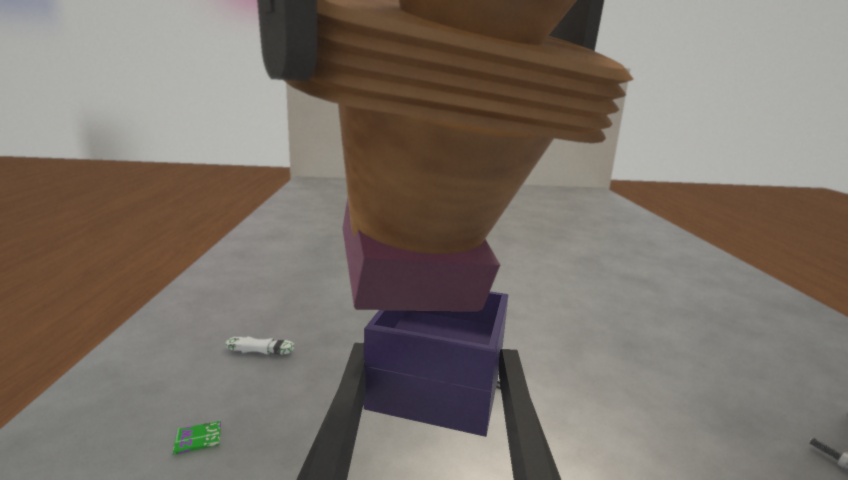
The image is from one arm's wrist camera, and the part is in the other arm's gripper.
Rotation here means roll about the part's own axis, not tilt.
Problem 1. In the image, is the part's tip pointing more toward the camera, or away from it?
away
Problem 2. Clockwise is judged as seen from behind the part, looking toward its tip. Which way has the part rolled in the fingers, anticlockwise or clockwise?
clockwise
